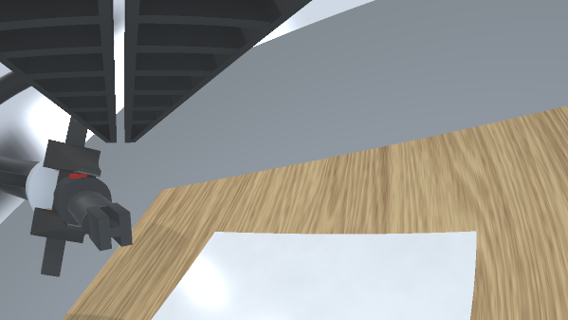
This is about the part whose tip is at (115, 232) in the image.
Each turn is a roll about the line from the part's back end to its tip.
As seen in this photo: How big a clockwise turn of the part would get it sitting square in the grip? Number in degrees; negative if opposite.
18.9
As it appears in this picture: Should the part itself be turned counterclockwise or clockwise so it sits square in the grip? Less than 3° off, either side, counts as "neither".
clockwise
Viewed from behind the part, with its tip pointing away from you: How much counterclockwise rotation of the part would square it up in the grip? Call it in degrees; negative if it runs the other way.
18.9
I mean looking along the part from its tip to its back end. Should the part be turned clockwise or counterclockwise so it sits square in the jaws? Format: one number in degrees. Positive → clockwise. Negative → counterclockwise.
18.9
